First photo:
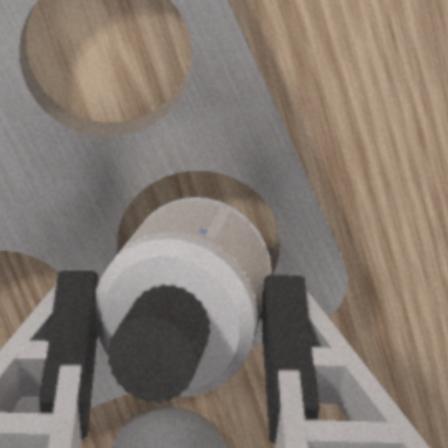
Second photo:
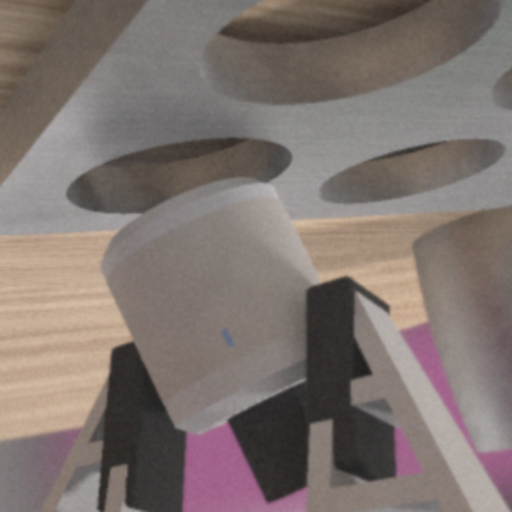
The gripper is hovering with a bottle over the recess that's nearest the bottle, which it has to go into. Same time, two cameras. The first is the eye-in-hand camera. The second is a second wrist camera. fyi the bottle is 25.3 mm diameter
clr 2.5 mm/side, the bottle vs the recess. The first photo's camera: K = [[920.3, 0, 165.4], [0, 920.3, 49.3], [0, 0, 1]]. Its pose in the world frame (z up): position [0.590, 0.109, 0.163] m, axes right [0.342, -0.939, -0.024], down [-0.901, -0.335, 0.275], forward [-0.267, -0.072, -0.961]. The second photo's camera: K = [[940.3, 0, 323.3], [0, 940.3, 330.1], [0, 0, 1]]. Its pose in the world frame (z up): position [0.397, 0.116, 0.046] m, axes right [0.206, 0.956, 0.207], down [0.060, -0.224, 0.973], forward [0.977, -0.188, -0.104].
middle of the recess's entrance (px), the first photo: [198, 246]
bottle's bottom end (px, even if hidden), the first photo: [201, 263]
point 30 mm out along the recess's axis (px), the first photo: [199, 340]
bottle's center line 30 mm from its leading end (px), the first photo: [164, 333]
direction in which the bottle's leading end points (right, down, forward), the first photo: [0.22, -0.12, 0.97]
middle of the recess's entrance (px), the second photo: [181, 179]
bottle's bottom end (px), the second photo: [182, 217]
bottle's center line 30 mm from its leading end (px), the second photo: [281, 420]
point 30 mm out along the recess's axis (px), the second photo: [225, 399]
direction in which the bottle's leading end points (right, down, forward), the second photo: [-0.44, -0.89, 0.07]
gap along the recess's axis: 5 mm
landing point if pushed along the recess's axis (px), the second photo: [175, 180]
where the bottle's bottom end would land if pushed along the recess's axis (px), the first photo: [201, 249]
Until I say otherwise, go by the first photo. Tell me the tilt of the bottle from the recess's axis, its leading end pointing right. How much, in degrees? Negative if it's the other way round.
11
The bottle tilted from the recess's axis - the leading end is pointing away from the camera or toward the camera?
away
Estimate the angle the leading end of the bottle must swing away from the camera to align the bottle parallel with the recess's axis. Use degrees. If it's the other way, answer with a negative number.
-9
